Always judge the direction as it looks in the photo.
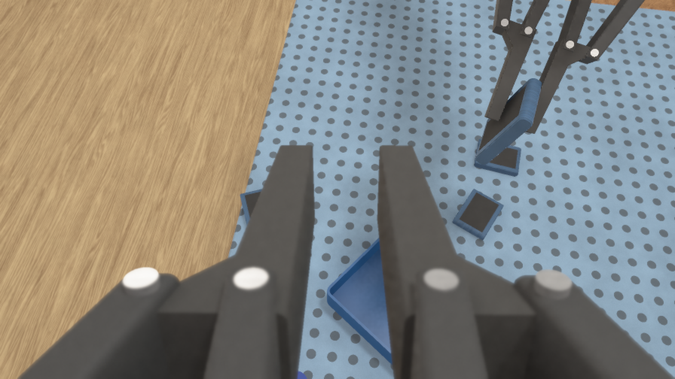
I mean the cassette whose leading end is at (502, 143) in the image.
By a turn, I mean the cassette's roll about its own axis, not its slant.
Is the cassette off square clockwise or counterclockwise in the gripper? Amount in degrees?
15° clockwise
